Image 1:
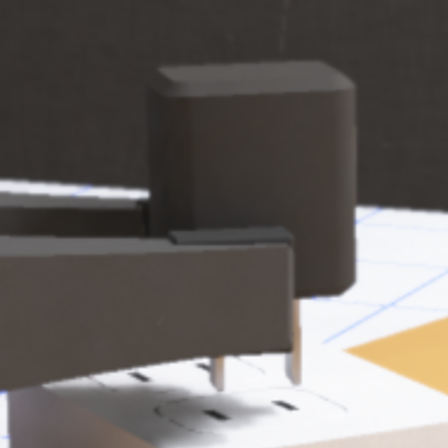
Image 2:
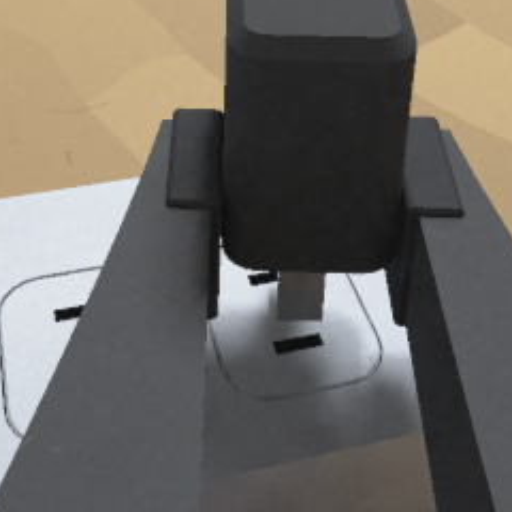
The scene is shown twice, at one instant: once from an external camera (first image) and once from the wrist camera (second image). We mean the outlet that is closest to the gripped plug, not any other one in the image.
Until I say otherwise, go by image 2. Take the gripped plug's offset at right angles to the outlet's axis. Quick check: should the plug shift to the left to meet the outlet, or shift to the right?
It should shift to the left.
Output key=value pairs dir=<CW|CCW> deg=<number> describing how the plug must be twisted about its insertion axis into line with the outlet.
dir=CCW deg=16
